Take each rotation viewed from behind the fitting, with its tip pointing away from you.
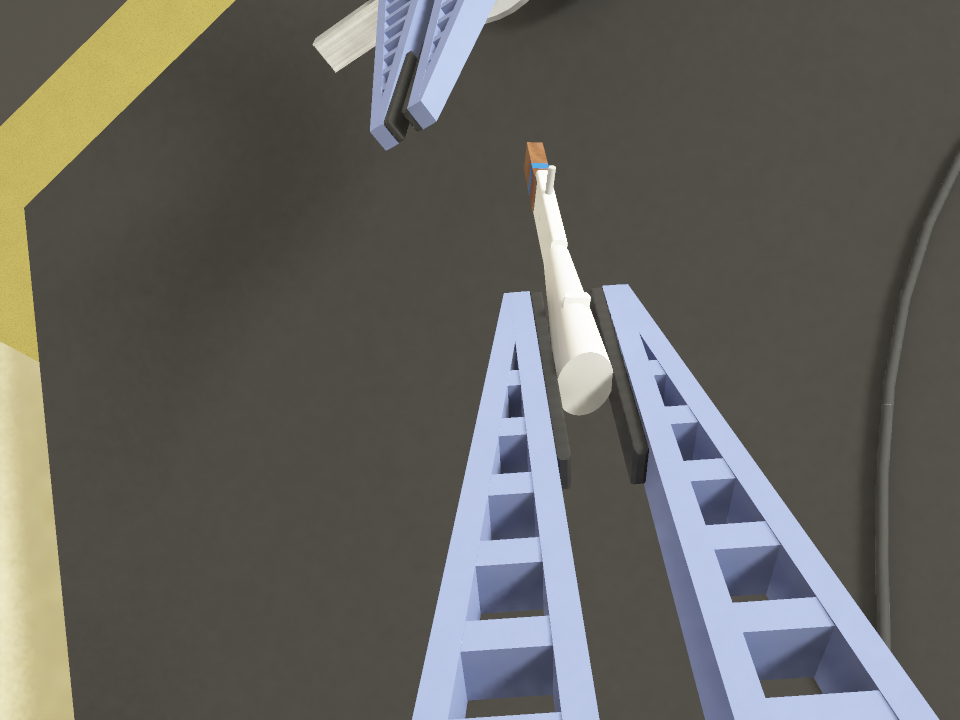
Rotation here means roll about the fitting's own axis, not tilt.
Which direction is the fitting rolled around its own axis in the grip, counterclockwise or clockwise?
clockwise
